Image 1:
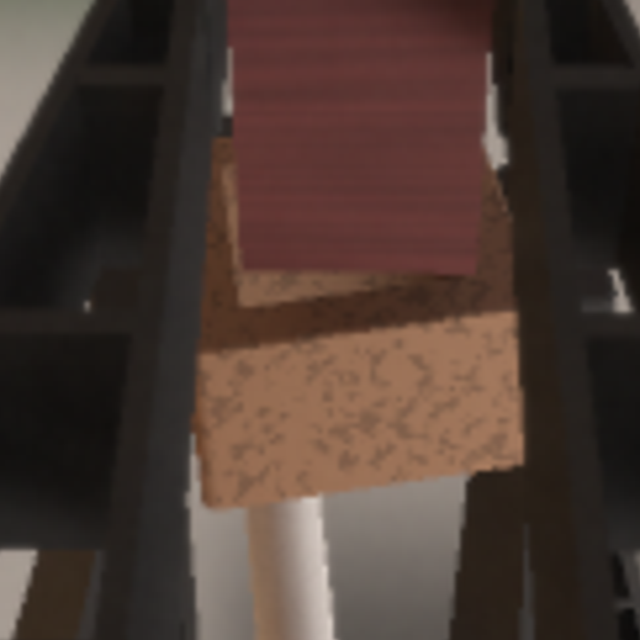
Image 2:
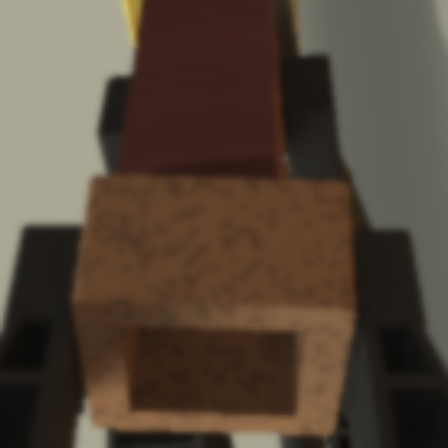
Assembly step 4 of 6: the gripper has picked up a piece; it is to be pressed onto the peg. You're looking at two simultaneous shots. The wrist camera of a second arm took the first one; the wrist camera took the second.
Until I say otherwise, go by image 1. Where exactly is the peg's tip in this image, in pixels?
[359, 179]
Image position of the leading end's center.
[341, 218]
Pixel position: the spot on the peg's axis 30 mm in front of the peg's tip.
[358, 367]
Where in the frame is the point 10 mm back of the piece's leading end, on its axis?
[346, 300]
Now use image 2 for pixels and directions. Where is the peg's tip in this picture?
[207, 223]
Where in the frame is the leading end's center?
[218, 250]
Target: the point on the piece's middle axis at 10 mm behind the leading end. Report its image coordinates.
[215, 314]
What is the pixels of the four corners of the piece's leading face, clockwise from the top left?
[88, 172], [350, 180], [329, 317], [105, 310]
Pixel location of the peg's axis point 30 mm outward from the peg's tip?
[201, 387]
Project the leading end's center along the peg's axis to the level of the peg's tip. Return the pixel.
[219, 219]
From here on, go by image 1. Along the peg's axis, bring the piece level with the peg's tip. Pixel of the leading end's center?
[341, 174]
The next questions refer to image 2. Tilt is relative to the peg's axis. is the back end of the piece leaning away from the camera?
yes
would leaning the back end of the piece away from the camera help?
no
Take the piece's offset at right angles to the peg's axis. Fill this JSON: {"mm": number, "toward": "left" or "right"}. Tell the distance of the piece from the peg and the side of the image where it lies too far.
{"mm": 1.6, "toward": "right"}
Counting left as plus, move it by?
1.6 mm
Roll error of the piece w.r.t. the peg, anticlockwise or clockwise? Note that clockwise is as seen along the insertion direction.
Clockwise
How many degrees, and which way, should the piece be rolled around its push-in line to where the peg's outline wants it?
8.9° counterclockwise.
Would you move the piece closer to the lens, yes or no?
No
